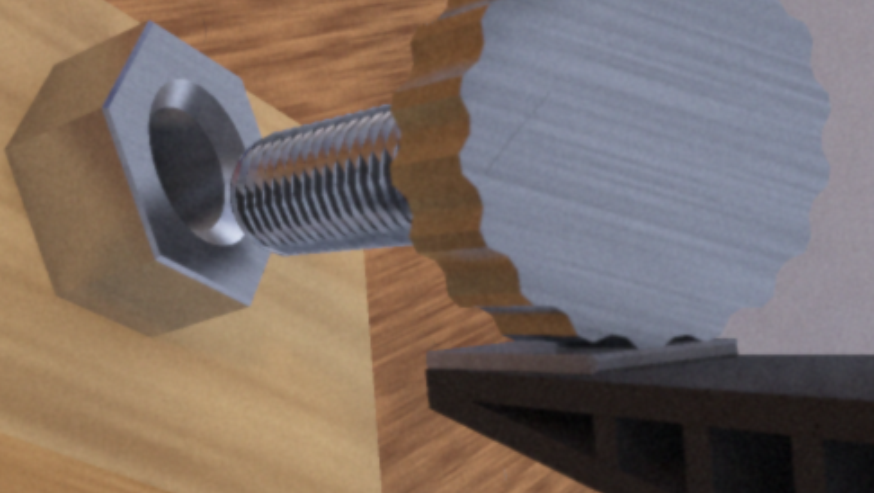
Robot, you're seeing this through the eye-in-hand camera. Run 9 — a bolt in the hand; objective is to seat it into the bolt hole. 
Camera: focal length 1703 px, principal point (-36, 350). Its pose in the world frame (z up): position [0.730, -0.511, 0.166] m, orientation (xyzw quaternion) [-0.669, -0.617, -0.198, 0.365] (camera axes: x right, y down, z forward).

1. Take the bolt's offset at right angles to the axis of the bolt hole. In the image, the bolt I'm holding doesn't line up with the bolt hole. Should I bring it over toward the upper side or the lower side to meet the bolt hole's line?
upper
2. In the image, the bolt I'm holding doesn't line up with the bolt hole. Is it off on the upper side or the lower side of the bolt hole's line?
lower
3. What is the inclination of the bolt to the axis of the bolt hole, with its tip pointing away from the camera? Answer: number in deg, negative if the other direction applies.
+34
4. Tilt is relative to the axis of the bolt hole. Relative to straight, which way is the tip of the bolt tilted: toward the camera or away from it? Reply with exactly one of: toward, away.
away
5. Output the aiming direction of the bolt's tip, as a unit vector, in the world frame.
[-0.23, 0.52, -0.82]
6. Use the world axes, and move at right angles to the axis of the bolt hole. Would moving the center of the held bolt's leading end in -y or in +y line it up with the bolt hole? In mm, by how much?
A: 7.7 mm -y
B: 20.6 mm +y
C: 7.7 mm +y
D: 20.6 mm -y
A
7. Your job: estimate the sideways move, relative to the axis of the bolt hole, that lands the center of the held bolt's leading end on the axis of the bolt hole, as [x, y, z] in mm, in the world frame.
[-3.5, -7.7, 0.0]
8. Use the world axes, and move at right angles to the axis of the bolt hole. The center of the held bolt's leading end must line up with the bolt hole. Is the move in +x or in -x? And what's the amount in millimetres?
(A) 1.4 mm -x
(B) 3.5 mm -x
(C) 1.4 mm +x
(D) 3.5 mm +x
B
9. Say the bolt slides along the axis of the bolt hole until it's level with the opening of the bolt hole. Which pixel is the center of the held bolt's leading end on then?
(255, 204)
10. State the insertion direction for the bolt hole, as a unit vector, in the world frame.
[0.00, 0.00, -1.00]
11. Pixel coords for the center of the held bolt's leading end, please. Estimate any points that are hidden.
(283, 194)
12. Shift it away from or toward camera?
Toward
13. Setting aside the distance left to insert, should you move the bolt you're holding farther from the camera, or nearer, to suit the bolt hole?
Nearer
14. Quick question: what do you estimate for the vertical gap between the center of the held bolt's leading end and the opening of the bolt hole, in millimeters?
3.2 mm
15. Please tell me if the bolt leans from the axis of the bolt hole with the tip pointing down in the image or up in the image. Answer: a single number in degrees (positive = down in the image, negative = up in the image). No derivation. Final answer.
-4
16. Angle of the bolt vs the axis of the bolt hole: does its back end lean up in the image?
No
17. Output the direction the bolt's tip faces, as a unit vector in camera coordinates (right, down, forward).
[-0.27, -0.01, 0.96]
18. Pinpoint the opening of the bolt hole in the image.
(203, 162)
